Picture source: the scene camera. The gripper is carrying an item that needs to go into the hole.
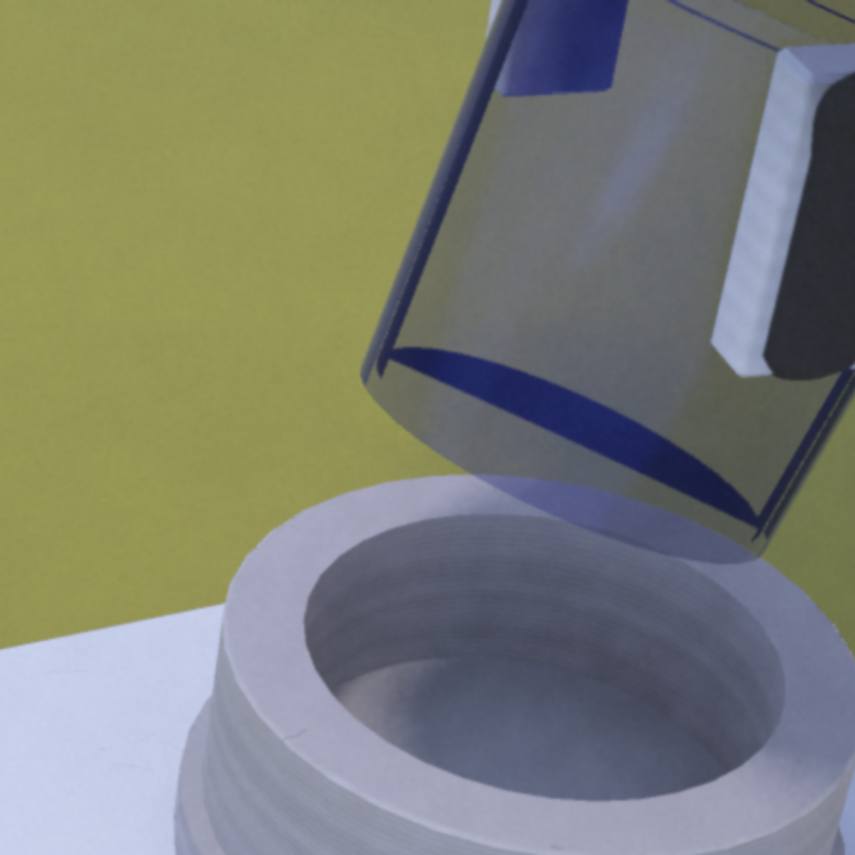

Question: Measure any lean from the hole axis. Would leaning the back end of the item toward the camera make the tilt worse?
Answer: No
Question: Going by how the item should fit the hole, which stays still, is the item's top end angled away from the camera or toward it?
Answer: The top end is angled 16 degrees away from the camera.
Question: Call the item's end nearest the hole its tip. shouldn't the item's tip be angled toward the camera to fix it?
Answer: no
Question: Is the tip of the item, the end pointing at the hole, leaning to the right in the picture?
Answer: No
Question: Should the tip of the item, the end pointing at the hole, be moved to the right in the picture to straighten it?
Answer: Yes
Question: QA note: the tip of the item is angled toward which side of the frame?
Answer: Left
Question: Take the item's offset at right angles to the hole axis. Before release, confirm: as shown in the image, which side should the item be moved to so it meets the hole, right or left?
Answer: Right
